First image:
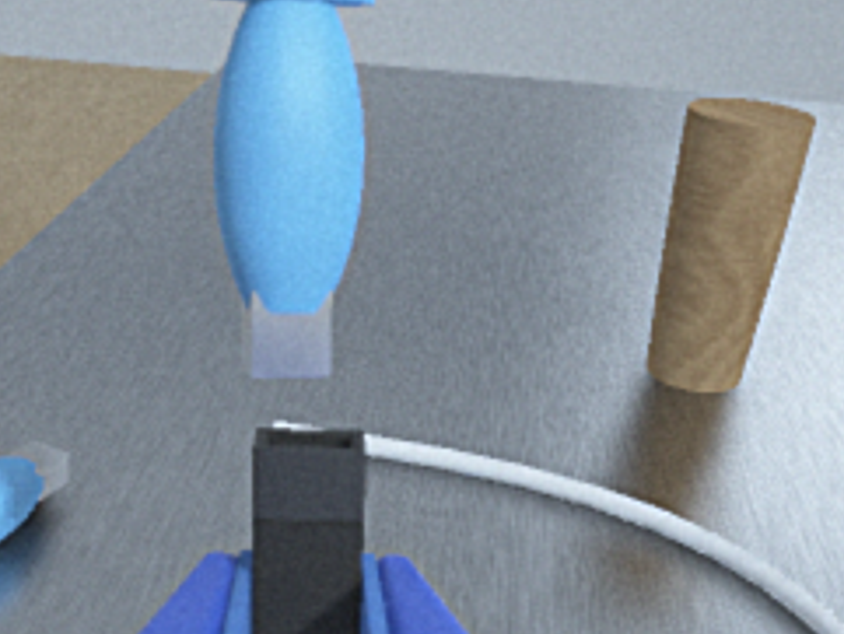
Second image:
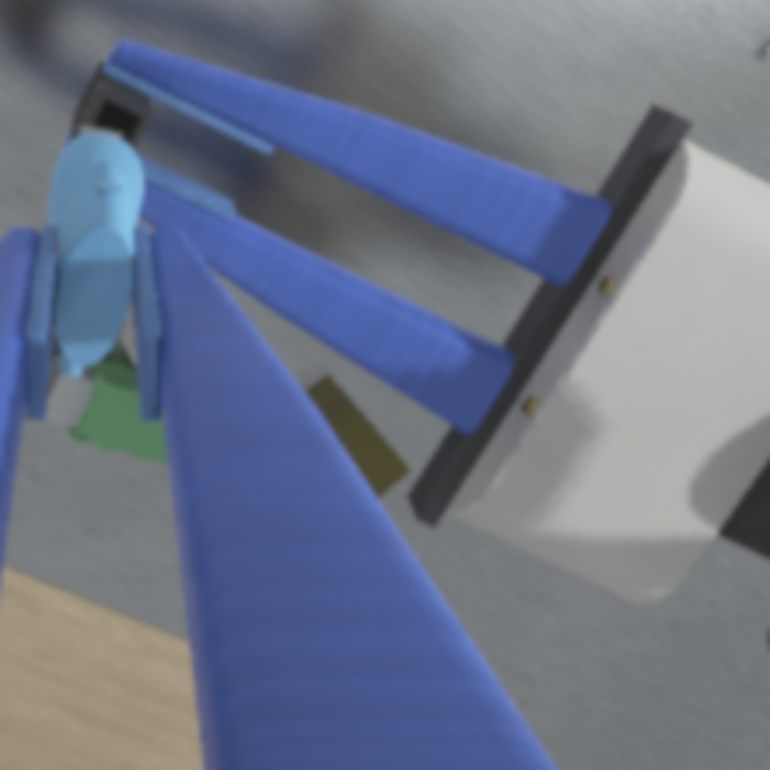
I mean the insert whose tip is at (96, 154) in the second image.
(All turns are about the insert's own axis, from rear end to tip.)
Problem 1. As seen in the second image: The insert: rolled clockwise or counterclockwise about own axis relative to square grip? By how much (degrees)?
Clockwise, 11°
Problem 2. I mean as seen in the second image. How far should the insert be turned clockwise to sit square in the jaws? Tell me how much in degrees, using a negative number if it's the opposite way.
-11
